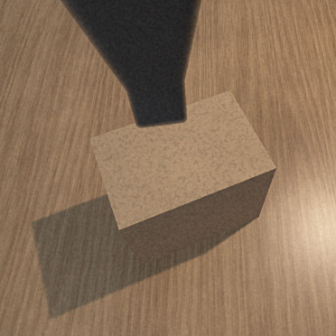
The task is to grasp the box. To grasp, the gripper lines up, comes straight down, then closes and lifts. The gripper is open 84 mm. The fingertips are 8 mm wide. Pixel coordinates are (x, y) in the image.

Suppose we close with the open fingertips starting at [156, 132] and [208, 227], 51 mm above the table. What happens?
It's held firmly, and lifts cleanly.
